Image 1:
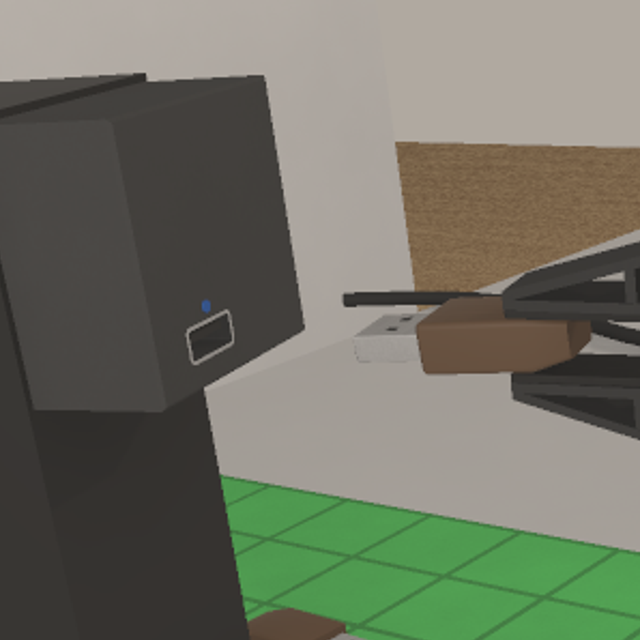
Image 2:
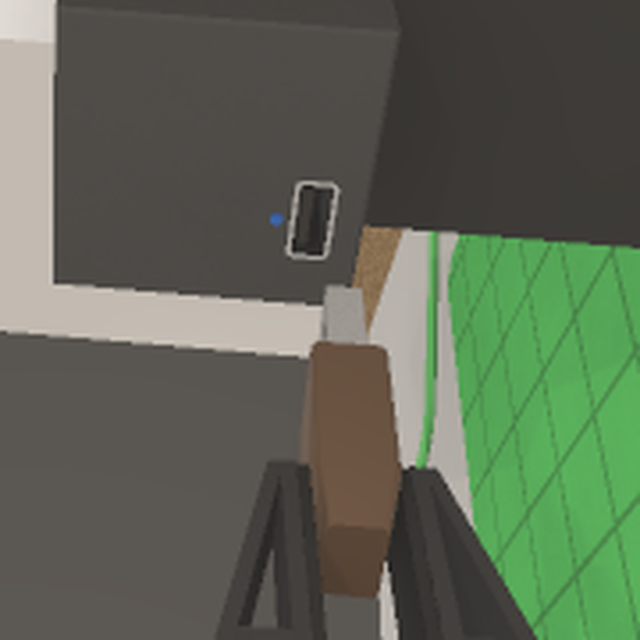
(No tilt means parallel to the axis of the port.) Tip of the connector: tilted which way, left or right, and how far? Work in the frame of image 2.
2° to the right
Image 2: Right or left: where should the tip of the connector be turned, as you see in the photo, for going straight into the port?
left
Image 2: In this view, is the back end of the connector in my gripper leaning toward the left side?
Yes
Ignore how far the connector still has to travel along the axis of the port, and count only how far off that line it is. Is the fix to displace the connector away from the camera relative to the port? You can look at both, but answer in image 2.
Yes
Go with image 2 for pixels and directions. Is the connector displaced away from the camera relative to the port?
No
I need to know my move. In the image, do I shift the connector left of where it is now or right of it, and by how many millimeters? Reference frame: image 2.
Left of it, 2.1 mm
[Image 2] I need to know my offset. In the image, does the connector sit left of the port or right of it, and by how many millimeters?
Right of it, 2.1 mm
